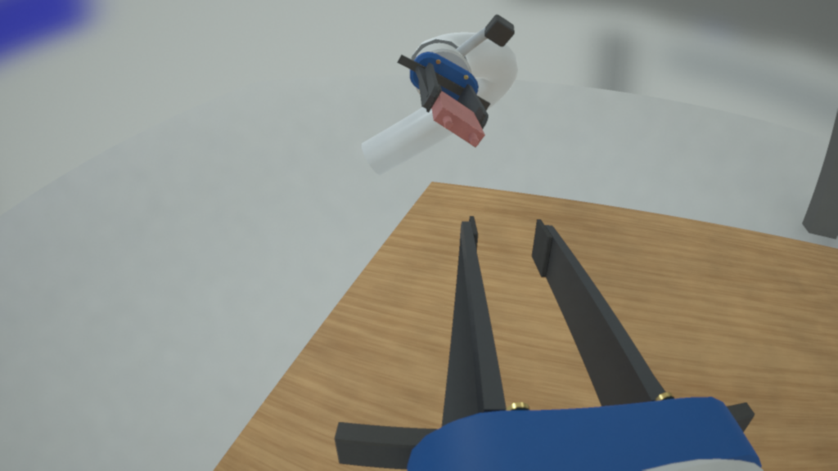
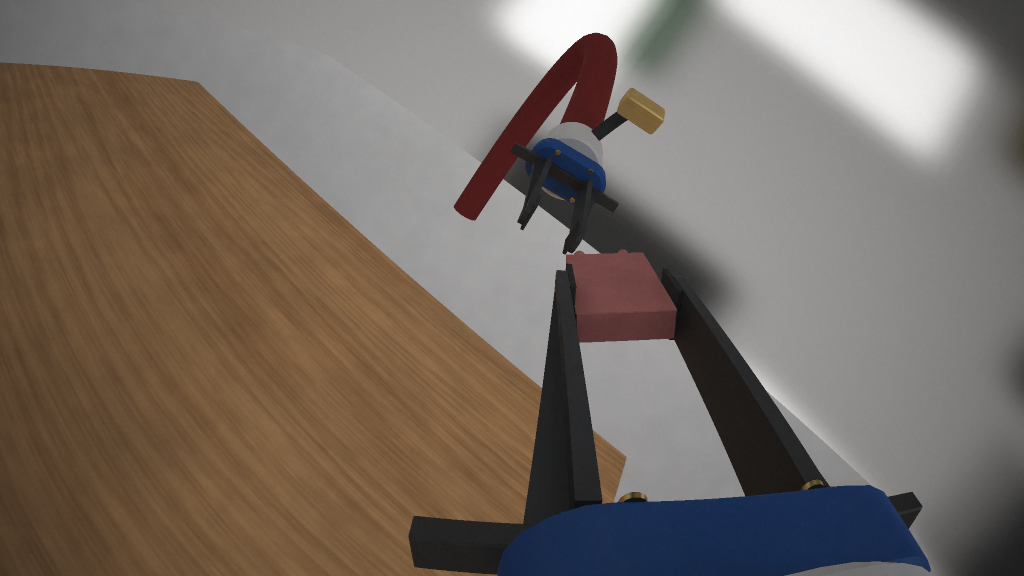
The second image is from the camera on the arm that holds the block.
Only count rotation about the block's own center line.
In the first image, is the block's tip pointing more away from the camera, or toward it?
toward
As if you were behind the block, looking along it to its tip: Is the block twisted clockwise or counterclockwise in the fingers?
counterclockwise
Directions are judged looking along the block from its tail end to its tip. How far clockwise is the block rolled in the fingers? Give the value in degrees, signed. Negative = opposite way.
-5
